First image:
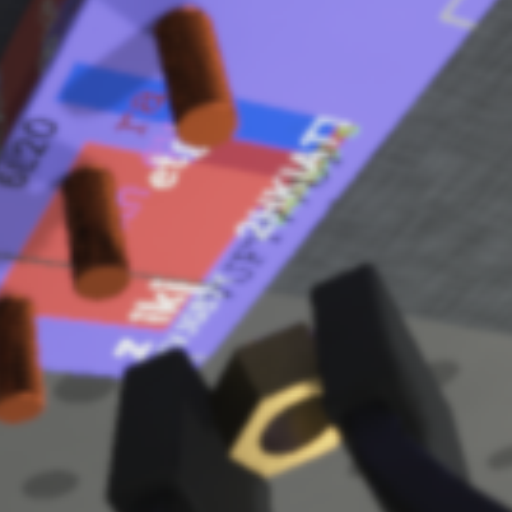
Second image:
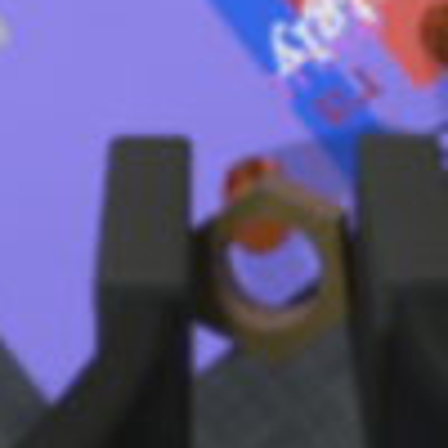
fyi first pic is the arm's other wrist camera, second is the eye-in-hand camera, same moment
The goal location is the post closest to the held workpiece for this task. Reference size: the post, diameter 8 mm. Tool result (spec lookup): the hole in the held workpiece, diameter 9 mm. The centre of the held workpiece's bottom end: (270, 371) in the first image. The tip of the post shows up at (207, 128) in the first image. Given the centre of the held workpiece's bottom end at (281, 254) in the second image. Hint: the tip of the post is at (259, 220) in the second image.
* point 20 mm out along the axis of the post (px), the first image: (241, 267)
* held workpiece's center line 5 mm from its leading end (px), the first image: (291, 410)
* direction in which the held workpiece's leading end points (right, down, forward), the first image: [-0.43, -0.56, 0.71]
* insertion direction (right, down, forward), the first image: [-0.21, -0.68, 0.70]
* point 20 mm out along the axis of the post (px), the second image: (267, 266)
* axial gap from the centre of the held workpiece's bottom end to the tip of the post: 31 mm
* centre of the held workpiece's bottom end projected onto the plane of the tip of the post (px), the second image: (265, 186)
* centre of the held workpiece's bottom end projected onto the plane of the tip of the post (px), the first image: (214, 147)
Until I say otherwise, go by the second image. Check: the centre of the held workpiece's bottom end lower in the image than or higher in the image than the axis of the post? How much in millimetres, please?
4 mm higher
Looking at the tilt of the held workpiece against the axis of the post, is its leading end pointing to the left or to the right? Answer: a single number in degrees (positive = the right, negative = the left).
14
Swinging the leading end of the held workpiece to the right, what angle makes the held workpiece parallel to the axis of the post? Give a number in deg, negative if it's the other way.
-14
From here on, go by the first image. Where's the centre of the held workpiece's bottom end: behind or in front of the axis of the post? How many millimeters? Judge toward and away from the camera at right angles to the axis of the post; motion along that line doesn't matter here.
4 mm behind
